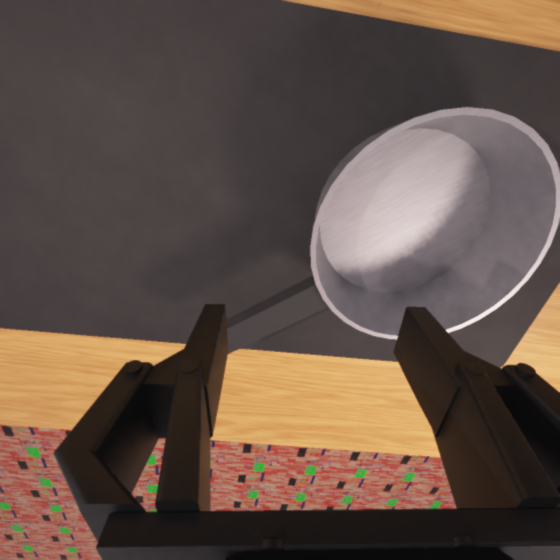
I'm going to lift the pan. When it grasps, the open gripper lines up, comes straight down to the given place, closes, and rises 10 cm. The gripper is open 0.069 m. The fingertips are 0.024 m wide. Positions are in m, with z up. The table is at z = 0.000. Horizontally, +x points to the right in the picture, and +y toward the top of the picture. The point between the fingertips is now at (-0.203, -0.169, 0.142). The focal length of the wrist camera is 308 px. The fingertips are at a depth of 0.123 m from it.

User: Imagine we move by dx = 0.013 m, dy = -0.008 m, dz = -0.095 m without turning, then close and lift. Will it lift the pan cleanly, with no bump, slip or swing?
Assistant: No.

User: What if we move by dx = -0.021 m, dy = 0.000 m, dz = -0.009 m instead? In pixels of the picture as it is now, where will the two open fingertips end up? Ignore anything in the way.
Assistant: (180, 316) and (343, 318)

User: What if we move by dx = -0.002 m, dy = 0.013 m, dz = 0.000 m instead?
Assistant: (218, 302) and (400, 304)
